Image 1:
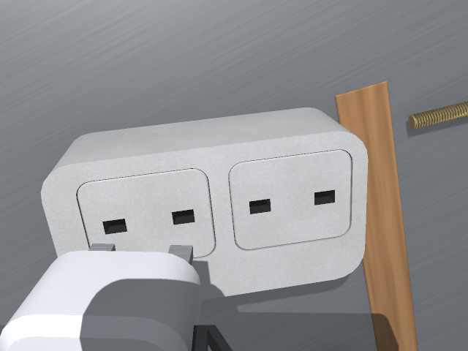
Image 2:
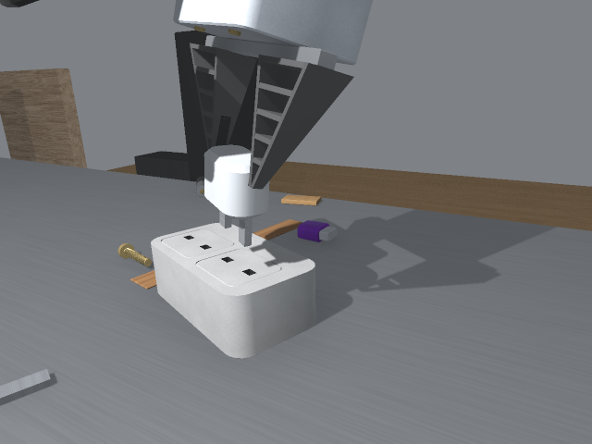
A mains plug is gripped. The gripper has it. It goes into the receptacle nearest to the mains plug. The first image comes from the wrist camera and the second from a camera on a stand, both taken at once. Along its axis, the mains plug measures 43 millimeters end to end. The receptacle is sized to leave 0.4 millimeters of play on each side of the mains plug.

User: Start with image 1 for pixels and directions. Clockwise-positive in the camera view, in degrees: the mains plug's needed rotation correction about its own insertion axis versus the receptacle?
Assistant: -5°
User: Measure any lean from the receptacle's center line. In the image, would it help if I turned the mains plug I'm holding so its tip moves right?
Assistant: No
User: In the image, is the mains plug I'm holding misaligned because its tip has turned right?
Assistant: Yes
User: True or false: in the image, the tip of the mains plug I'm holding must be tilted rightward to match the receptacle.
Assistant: False
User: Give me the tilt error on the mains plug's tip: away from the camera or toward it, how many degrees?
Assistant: Toward the camera, 3°
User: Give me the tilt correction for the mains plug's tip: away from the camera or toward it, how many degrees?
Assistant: Away from the camera, 3°
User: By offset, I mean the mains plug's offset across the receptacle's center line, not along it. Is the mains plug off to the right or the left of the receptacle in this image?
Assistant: The left
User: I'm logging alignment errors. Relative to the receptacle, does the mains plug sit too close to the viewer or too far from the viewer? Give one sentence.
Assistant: It sits too close to the viewer.
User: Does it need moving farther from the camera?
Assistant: Yes.
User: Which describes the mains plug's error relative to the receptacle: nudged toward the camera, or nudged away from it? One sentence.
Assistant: It's nudged toward the camera.
